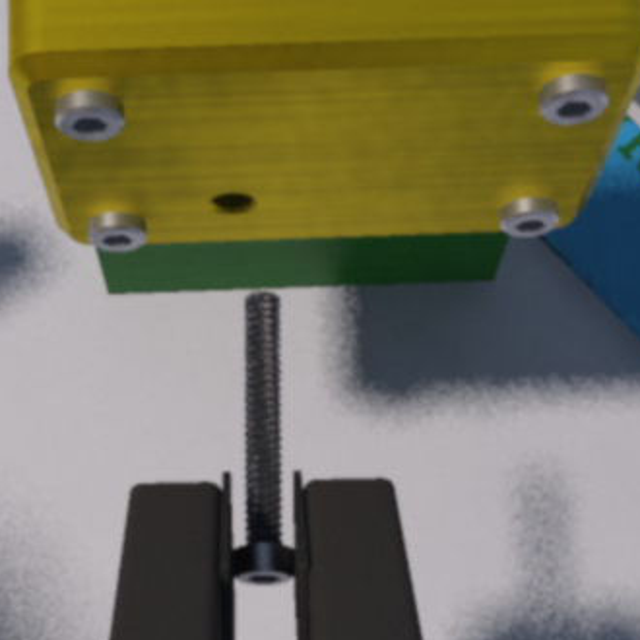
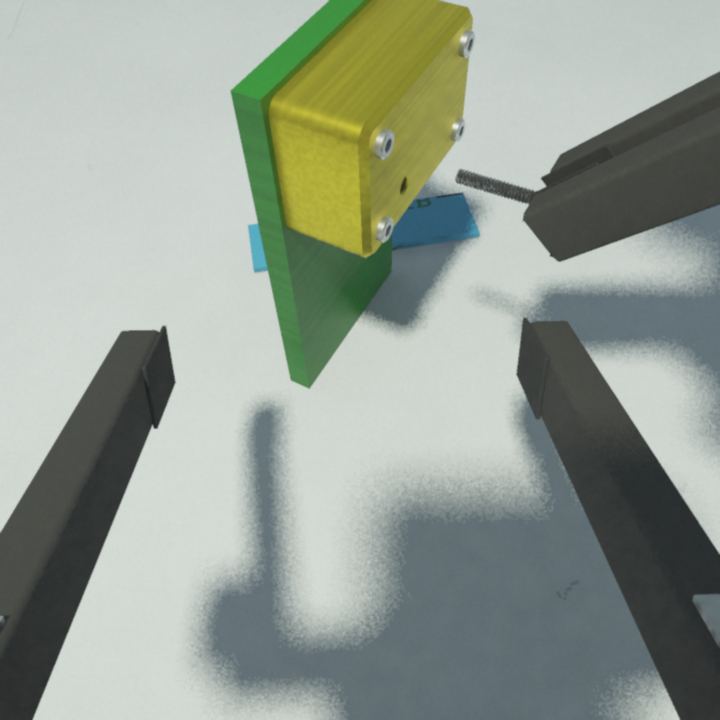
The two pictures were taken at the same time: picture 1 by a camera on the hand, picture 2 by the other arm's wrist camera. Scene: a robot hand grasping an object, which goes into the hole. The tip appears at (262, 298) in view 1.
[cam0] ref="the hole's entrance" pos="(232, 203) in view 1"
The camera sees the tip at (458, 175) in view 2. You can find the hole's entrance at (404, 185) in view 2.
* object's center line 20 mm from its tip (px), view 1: (263, 542)
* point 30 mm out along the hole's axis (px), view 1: (246, 555)
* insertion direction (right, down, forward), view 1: [-0.04, -0.98, 0.21]
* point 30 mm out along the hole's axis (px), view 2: (548, 233)
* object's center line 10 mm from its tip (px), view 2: (507, 190)
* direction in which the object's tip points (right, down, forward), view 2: [-0.86, -0.37, 0.36]
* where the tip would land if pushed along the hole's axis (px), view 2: (409, 160)
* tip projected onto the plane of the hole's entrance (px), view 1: (257, 177)
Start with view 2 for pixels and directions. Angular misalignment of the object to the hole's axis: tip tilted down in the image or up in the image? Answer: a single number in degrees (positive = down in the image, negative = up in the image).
1
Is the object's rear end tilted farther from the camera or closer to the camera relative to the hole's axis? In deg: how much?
closer, 3°
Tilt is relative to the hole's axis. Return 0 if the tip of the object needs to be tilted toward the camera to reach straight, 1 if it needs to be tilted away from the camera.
0
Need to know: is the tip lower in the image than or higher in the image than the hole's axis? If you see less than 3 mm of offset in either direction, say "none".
higher
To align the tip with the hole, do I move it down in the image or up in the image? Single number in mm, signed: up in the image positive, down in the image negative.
-5
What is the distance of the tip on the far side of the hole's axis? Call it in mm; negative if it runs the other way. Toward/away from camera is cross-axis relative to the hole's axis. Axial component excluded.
-2
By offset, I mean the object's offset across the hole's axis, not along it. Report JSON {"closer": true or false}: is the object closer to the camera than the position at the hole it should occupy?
{"closer": true}
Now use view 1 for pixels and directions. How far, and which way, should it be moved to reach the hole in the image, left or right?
2 mm left
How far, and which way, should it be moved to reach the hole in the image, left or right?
2 mm left
